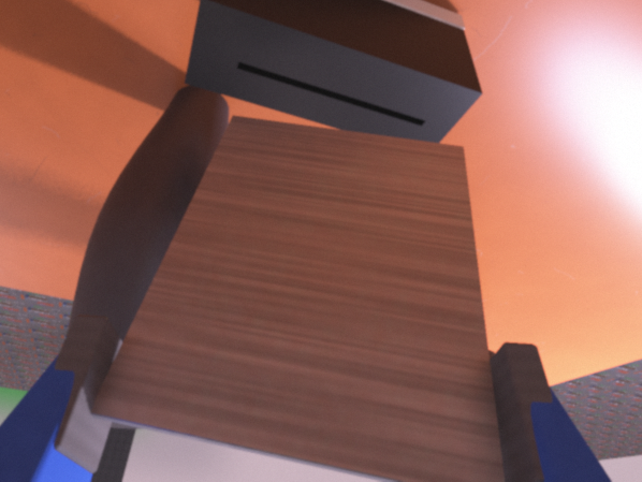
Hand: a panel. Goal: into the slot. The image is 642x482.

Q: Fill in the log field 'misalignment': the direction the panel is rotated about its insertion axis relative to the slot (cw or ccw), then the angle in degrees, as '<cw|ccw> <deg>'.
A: ccw 18
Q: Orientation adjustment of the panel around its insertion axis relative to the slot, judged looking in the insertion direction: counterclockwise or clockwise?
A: clockwise
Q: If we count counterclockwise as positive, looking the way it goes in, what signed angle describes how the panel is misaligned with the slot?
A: 18°
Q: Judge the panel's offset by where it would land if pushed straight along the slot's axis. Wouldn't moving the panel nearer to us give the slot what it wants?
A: No
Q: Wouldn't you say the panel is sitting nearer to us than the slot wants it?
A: Yes
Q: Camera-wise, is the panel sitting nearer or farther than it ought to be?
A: nearer
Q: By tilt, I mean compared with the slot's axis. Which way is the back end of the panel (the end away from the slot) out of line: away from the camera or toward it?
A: Toward it
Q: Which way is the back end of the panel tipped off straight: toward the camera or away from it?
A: The back end is tipped toward the camera.
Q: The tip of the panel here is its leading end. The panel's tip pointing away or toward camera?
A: away
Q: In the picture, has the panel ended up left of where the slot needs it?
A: No
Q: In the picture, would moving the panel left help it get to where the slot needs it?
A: Yes
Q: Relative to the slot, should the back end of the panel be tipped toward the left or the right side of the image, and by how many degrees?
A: Toward the right side, 6 degrees
